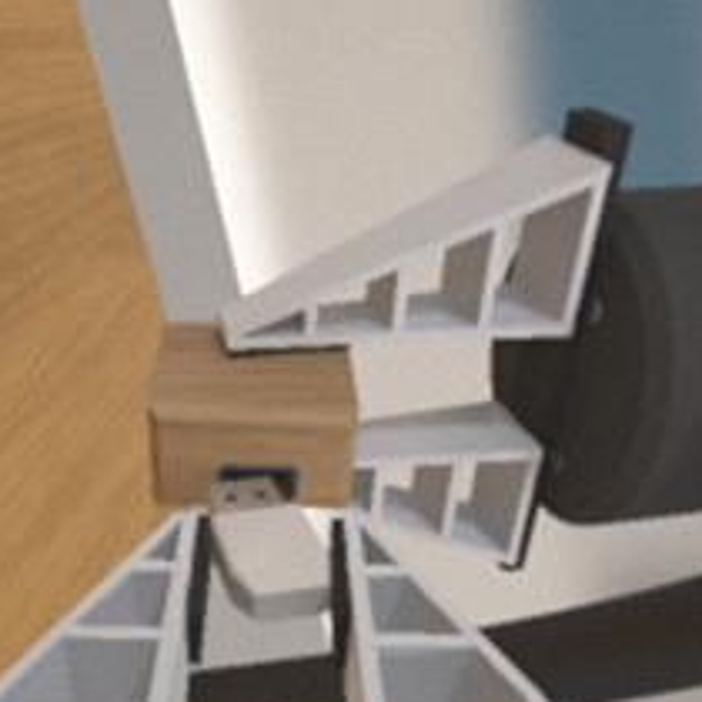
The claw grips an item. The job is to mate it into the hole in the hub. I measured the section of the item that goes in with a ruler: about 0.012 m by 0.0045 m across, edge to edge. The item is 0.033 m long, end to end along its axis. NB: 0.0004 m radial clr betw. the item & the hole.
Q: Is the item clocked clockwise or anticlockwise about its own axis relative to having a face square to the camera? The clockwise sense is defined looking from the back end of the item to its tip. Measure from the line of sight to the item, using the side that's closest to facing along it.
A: clockwise
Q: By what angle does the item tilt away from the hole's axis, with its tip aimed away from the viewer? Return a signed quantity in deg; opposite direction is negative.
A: 1
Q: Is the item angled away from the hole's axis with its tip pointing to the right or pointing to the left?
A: left
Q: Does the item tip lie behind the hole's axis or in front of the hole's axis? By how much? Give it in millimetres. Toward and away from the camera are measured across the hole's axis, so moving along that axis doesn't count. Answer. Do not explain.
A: in front, 2.3 mm
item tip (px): [236, 490]
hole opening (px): [258, 483]
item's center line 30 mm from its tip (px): [286, 591]
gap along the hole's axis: 6.3 mm
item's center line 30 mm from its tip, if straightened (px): [232, 596]
